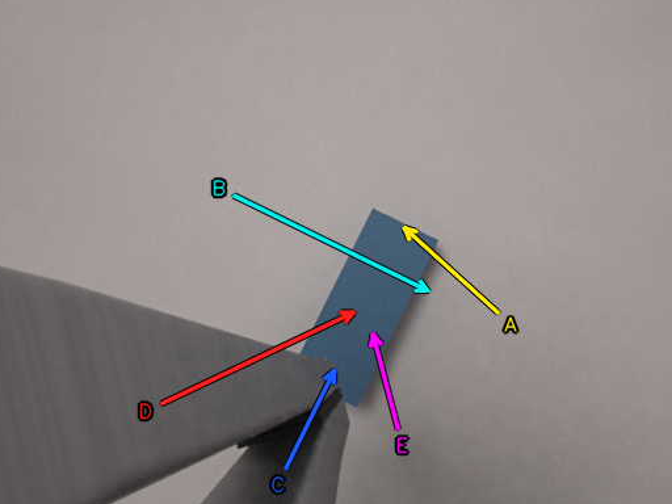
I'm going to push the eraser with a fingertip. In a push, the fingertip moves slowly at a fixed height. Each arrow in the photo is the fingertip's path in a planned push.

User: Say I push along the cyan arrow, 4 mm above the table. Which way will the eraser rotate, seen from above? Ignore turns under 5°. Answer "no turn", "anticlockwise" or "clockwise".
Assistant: clockwise
